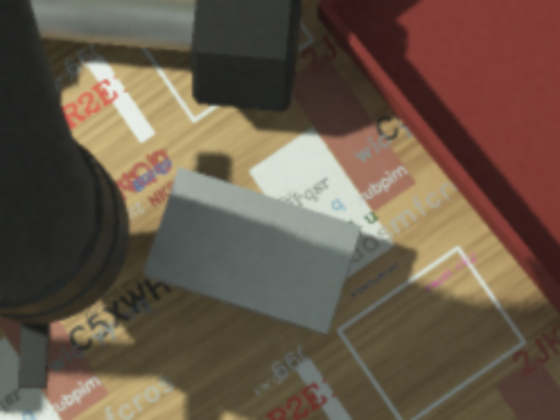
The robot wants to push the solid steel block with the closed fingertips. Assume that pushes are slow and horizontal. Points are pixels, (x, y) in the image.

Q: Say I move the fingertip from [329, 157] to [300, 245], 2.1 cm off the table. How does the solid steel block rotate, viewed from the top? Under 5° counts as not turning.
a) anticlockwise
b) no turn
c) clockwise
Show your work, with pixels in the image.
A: In the image, it goes mostly down.
The center of mass is at [253, 252].
The push's line passes right of the center of mass.
Pushing down, right of the center of mass, turns it clockwise.
Answer: c
